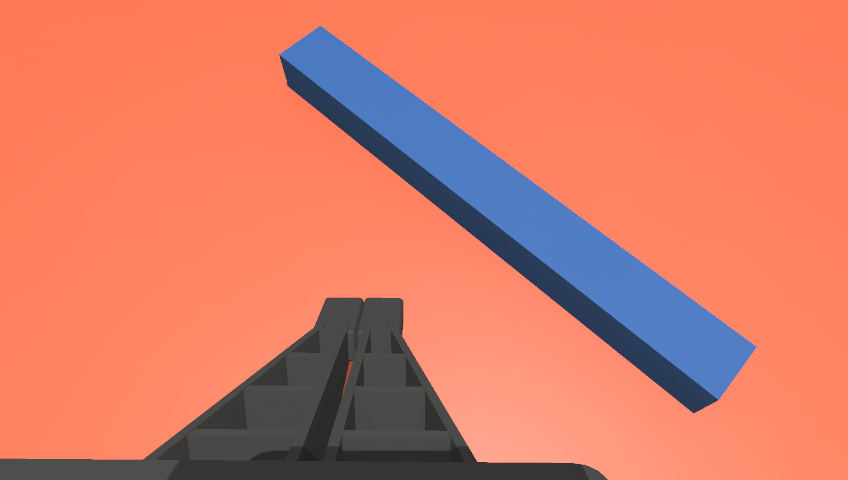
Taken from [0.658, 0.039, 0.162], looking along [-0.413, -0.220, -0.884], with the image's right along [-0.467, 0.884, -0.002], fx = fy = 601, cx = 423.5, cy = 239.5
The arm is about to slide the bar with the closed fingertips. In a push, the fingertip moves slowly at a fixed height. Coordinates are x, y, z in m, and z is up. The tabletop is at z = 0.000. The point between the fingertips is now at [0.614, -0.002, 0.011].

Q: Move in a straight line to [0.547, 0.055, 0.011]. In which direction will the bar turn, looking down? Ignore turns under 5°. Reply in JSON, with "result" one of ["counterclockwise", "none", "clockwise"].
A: {"result": "counterclockwise"}

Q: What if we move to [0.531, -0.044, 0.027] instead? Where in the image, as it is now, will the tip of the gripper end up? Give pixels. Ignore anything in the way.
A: [380, 17]
